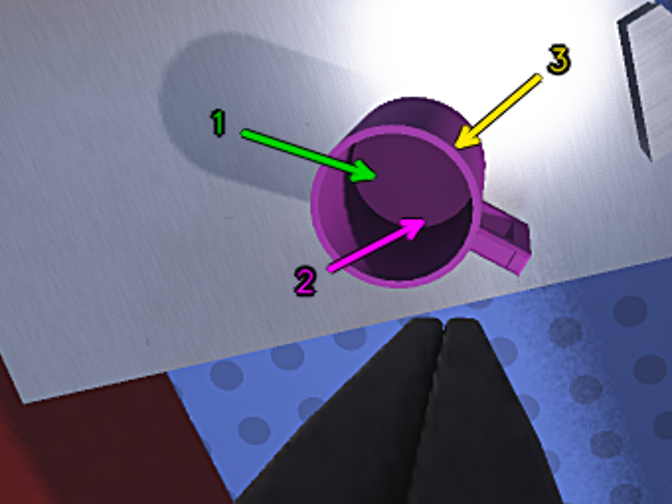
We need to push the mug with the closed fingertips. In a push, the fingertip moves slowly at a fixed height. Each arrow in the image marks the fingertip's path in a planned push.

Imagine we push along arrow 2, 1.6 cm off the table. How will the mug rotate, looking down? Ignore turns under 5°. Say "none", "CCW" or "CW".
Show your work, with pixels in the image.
The push goes from [330, 268] to [420, 222].
In the image, it goes mostly right.
The center of mass is at [419, 187]. Projected to the push's height, it's at [423, 178].
The push's line passes below the center of mass.
Pushing right, below the center of mass, turns it counterclockwise.
Answer: CCW
